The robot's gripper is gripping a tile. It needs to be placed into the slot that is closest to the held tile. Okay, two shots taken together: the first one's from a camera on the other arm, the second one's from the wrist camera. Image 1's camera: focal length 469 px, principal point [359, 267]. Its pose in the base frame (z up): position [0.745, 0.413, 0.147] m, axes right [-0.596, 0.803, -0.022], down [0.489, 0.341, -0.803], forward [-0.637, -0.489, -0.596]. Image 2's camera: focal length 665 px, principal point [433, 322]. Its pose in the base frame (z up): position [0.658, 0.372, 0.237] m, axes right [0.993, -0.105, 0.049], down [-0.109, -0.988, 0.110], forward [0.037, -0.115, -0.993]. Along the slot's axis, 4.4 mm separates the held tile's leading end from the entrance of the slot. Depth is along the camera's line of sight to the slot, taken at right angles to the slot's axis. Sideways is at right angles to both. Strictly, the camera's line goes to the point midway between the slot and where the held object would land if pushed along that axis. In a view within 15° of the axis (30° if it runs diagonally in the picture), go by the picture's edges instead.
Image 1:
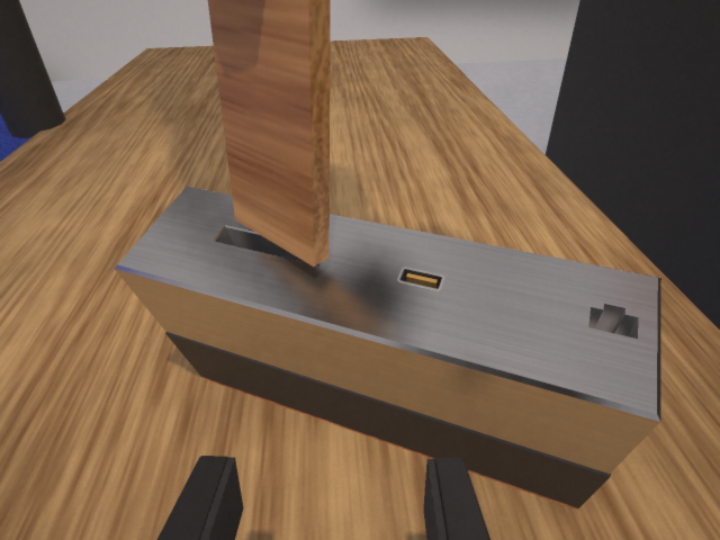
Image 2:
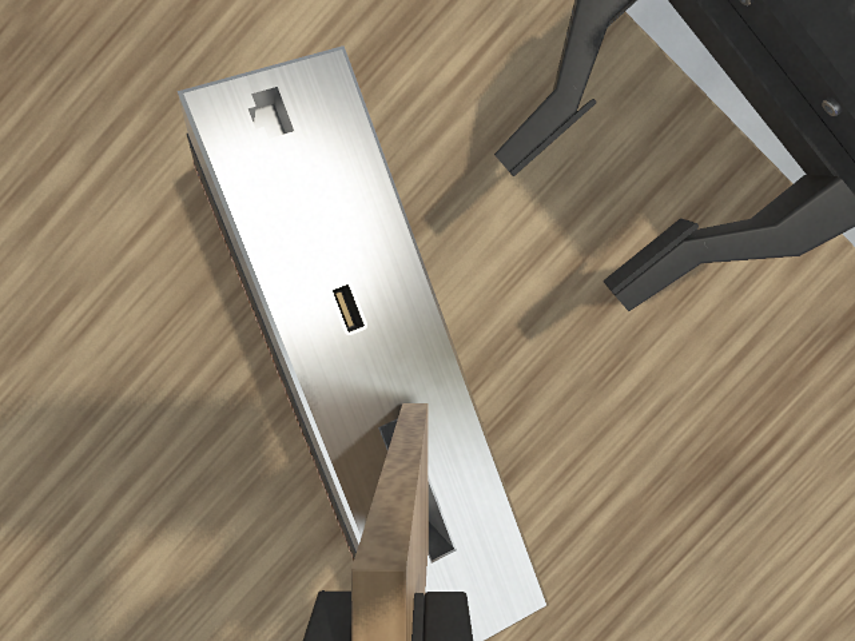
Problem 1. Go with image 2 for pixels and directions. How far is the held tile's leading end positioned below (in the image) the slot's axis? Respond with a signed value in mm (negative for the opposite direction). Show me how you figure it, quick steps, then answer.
Tip at [415, 476], slot at [418, 490]
Gap along the axis ≈ 4.4 mm
Pushed straight in, it lands at [411, 473]
Its miss has a component of 17.5 px toward the top of the picture
Scale that way ≈ 3.56 px/mm
Offset = 17.5 / 3.56 = 4.9 mm
So: -4.9

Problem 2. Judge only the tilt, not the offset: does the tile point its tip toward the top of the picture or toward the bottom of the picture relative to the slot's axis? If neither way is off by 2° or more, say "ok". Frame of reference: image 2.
up

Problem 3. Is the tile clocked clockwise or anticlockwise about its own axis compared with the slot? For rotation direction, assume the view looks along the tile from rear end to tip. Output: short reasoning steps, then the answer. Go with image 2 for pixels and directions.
Across its tip, its midline runs from [403, 476] to [428, 476]
Matched to the slot, that would run from [404, 480] to [427, 472]
So it's rolled about 20° clockwise
So: clockwise
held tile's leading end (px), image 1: [279, 238]
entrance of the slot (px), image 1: [269, 244]
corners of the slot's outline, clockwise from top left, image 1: [225, 226], [327, 248], [318, 264], [214, 240]
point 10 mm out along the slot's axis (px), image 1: [261, 224]
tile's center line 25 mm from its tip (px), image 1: [274, 168]
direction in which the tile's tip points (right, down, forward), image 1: [-0.04, 0.82, 0.57]
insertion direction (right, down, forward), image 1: [0.12, 0.63, 0.76]
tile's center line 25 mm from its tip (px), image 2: [410, 510]
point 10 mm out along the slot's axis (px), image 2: [428, 499]
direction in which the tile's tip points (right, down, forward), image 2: [0.02, -0.09, 1.00]
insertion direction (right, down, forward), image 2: [-0.29, -0.02, 0.96]
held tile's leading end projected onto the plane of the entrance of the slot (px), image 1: [282, 247]

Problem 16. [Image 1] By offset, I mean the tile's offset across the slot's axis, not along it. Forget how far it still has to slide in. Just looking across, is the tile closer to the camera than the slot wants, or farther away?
closer

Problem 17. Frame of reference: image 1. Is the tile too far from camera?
No

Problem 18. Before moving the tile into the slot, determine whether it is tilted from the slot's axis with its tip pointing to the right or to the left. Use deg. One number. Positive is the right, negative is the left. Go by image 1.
-14

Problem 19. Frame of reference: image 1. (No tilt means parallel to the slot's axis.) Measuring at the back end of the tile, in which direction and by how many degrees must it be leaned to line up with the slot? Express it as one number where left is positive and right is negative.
+14°
